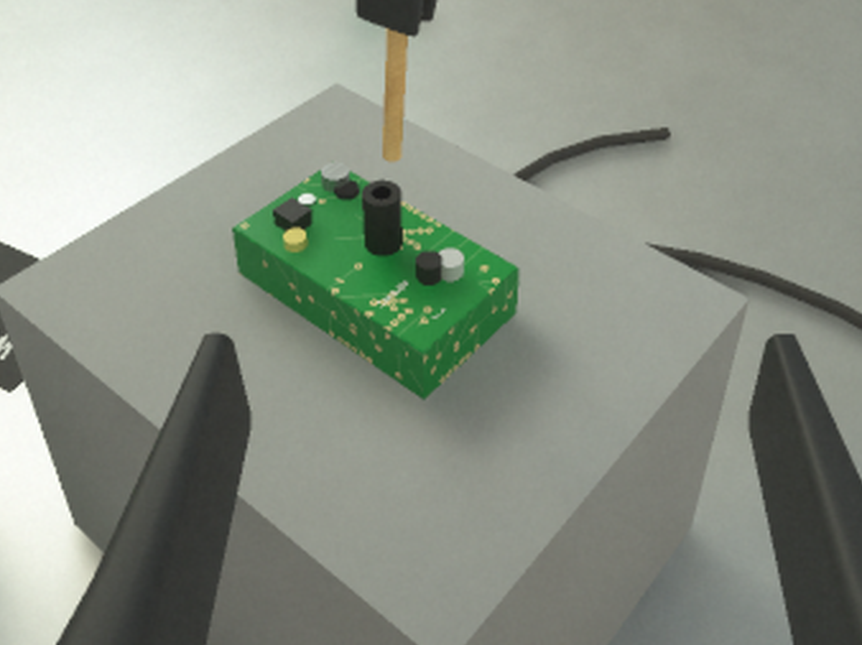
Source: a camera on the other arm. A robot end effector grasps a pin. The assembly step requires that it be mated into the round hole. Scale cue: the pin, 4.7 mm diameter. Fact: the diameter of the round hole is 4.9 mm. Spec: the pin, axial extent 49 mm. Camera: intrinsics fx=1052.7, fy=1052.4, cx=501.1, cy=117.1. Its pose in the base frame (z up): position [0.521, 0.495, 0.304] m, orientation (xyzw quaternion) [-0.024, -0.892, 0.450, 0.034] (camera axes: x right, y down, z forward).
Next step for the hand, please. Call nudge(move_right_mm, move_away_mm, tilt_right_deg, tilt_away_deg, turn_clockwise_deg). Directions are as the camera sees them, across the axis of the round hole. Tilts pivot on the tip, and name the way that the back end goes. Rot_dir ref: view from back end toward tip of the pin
nudge(-2.7, -4.3, -3, 3, 0)

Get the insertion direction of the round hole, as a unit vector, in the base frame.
[0.00, 0.00, -1.00]

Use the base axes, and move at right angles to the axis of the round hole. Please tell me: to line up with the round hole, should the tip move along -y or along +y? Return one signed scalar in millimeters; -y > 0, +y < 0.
-4

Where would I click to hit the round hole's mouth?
[381, 192]

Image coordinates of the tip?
[391, 156]

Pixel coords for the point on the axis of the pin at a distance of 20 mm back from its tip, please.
[394, 91]

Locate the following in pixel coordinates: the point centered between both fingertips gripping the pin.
[395, 19]

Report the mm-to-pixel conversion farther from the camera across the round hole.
2.7

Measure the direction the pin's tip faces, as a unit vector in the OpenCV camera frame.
[-0.10, 0.77, 0.63]

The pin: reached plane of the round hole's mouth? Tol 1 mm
No

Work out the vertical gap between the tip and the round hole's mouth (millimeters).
8

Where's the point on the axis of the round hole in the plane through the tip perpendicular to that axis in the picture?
[380, 168]

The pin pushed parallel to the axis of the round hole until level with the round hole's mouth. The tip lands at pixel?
[392, 180]
